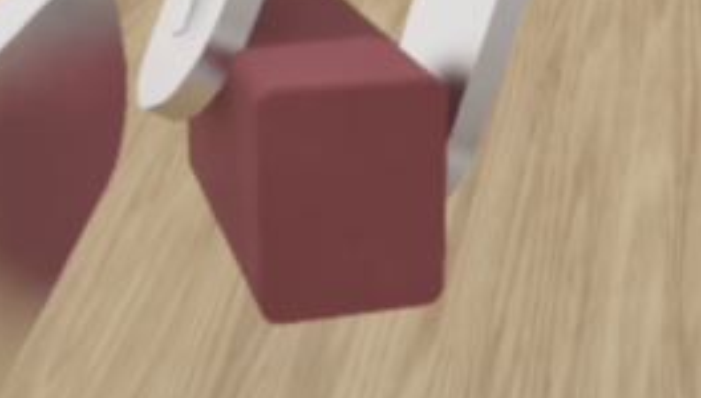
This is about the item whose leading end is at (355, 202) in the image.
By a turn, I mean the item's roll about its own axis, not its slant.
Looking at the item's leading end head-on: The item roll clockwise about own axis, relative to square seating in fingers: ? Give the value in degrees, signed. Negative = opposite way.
-30
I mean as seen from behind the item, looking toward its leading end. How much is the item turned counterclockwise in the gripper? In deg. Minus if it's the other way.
-30
